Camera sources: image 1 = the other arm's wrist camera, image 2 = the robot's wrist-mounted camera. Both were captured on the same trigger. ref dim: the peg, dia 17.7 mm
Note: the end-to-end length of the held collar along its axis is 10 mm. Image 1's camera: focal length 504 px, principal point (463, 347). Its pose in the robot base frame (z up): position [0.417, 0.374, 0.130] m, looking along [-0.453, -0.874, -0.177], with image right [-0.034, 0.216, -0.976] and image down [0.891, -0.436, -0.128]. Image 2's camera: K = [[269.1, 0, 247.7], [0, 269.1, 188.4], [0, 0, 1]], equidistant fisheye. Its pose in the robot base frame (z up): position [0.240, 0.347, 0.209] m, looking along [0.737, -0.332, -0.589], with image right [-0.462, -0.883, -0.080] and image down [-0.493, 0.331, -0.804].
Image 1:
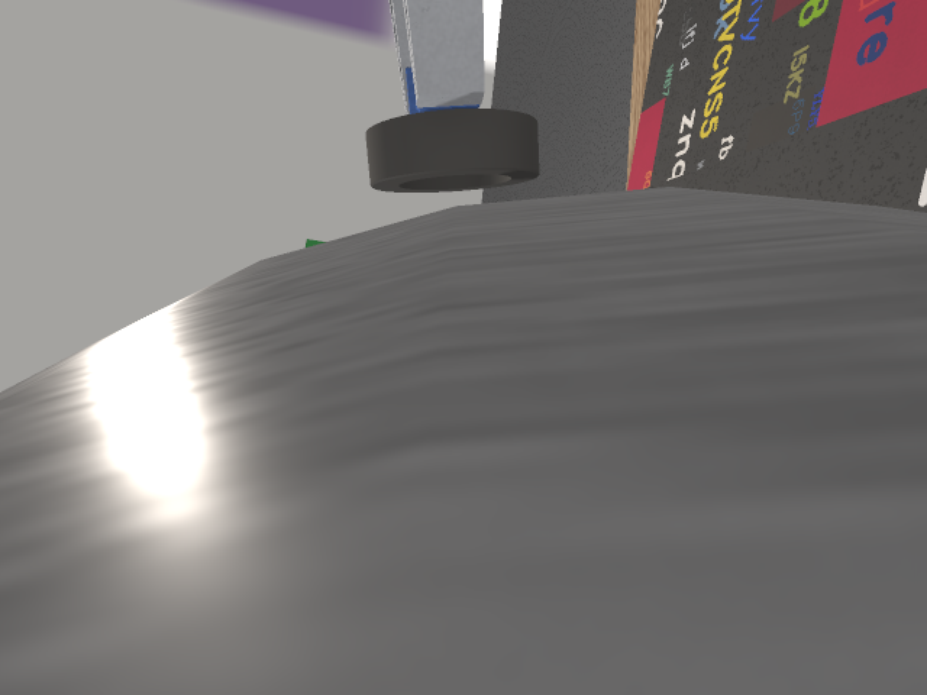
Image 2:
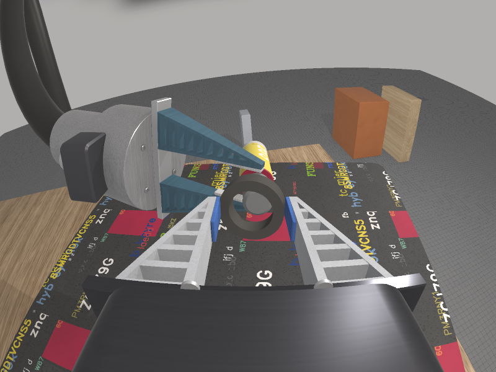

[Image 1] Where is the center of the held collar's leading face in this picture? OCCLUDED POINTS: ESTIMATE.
(455, 182)

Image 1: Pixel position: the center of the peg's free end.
(479, 228)

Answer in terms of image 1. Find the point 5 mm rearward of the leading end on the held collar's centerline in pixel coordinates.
(453, 156)

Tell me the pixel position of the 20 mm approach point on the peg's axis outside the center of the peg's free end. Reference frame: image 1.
(470, 132)

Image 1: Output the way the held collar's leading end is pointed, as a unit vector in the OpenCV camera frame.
[0.07, 0.98, 0.20]

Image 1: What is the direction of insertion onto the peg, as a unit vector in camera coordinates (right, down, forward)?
[0.10, 0.99, 0.03]

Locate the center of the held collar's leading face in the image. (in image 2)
(253, 203)

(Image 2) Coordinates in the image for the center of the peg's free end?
(257, 203)

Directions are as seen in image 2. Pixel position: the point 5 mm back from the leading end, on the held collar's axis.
(252, 207)

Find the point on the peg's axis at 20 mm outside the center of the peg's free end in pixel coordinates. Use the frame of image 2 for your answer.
(259, 220)

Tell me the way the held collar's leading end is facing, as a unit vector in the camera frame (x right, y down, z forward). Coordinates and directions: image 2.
[0.18, -0.40, 0.90]

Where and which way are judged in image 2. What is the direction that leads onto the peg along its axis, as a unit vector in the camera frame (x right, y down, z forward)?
[0.00, -0.39, 0.92]

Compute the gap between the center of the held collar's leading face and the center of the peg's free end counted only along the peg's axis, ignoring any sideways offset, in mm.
9.0 mm

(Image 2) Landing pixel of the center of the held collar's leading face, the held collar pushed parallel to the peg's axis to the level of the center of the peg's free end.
(253, 196)

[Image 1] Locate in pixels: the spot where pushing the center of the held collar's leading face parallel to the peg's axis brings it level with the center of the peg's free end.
(459, 227)

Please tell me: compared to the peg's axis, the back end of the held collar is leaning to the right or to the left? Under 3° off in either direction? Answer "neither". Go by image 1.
neither

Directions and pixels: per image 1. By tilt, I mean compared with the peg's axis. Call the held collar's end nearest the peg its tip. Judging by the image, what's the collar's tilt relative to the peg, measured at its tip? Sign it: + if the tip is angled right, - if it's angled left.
-2°

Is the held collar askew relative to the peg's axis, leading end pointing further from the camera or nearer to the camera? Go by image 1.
Further

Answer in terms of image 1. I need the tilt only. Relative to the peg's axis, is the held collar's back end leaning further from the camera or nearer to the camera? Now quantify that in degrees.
Nearer, 10°

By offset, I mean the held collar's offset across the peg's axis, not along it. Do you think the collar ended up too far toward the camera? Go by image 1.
Yes

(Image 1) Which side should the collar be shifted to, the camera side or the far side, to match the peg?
The far side, 3.2 mm.
